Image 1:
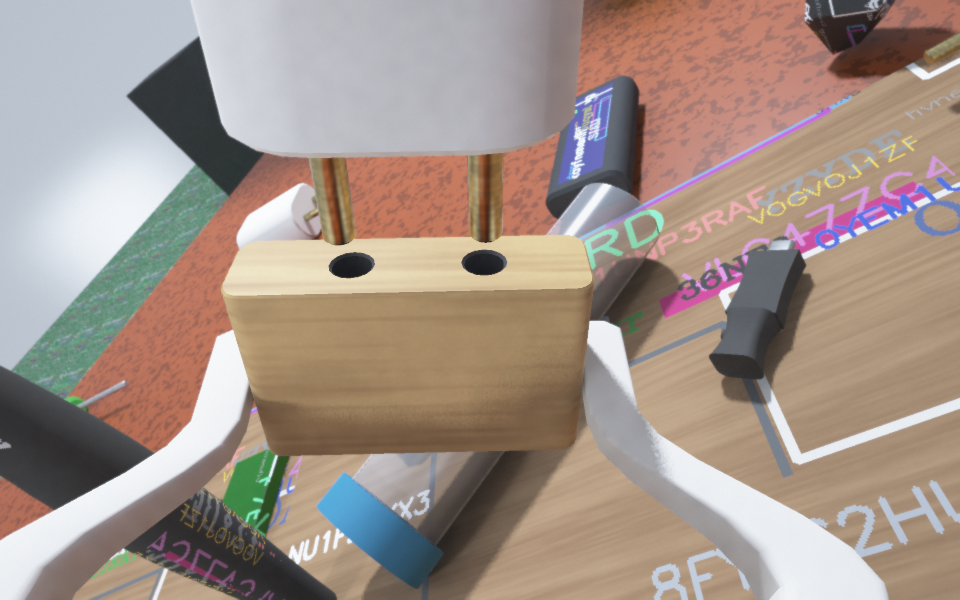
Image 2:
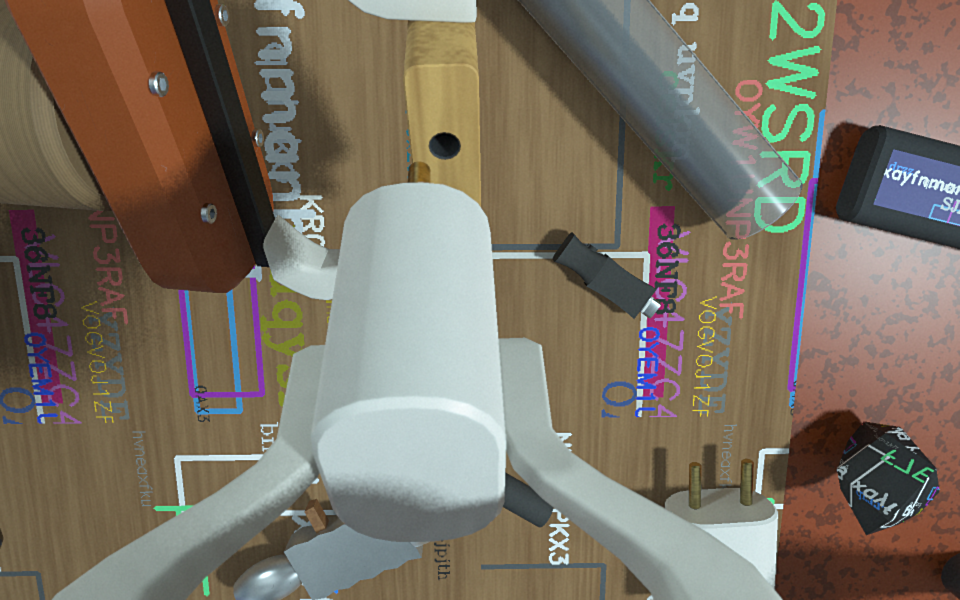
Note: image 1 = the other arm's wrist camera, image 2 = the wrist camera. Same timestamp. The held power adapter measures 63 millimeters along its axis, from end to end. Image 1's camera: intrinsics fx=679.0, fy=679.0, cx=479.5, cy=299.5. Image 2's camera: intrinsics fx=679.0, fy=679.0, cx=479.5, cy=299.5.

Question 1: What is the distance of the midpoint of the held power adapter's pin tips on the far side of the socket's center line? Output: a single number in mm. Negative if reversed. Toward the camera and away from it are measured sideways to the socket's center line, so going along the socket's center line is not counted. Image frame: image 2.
0.4
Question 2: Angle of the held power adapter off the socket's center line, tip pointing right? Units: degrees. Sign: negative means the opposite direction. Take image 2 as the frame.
0
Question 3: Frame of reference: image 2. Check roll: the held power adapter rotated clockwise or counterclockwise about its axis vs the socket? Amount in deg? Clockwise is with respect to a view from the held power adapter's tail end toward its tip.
0°
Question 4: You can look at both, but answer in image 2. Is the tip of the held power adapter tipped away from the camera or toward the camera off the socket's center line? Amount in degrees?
0°
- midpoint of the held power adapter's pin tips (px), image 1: (413, 237)
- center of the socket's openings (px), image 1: (418, 263)
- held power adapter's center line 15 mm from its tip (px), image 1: (404, 128)
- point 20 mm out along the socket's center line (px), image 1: (407, 132)
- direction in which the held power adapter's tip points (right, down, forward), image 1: [0.01, 0.79, 0.61]
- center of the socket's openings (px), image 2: (447, 184)
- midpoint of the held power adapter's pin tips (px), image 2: (423, 207)
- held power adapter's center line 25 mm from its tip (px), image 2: (420, 294)
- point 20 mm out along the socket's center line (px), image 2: (447, 246)
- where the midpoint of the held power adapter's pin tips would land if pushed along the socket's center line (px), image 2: (423, 185)
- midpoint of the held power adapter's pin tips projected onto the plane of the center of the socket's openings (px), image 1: (416, 284)
